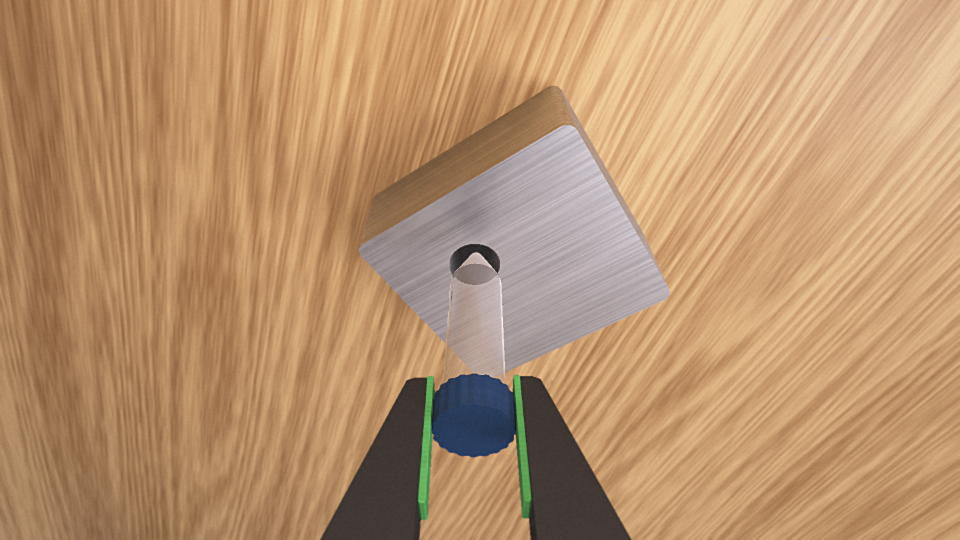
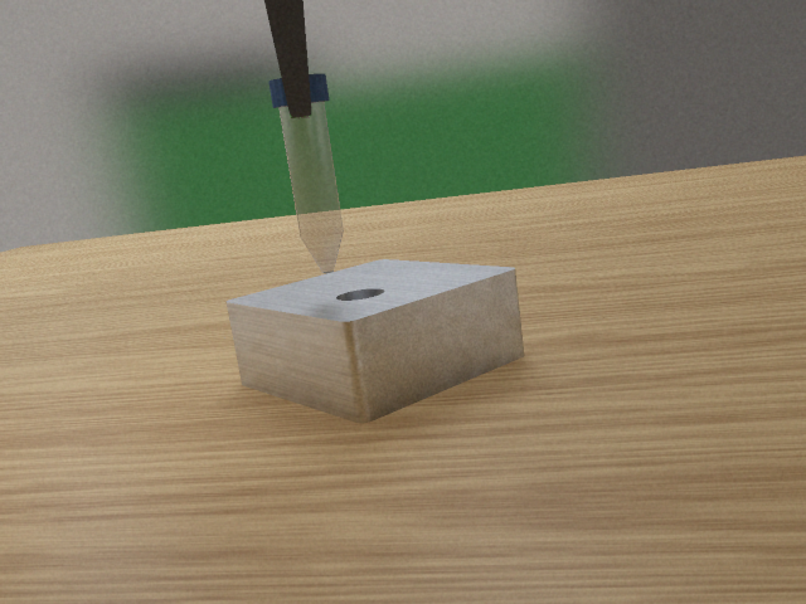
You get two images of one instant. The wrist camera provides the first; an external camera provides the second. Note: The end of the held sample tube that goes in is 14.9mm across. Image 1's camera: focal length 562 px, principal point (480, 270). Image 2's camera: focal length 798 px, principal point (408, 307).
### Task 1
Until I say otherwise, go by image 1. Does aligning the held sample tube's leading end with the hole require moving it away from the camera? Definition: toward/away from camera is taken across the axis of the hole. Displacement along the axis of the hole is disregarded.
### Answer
Yes

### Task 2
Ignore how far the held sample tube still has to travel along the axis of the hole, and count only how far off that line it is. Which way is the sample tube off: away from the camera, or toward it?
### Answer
toward

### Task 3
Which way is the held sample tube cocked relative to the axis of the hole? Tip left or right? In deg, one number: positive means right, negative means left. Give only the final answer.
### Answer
1
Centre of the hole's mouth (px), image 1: (474, 264)
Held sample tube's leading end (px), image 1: (476, 257)
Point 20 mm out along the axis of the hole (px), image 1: (475, 303)
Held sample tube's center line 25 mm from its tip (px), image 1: (475, 310)
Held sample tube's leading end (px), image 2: (328, 272)
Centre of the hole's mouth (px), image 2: (360, 294)
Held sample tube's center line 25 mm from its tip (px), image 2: (316, 200)
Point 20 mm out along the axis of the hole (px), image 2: (351, 238)
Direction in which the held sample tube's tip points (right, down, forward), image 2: [0.13, 0.96, 0.24]
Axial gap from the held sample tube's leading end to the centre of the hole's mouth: 9.4 mm
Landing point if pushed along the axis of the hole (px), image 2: (332, 298)
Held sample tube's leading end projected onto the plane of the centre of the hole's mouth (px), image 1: (475, 240)
